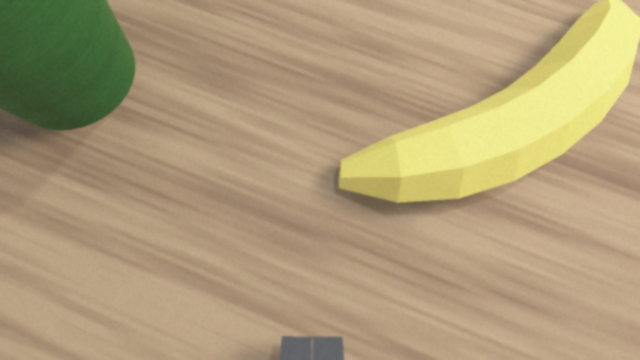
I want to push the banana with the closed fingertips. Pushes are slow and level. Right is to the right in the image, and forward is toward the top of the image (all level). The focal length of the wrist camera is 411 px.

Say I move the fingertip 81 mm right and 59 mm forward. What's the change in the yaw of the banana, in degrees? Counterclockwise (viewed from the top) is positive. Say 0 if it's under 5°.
0
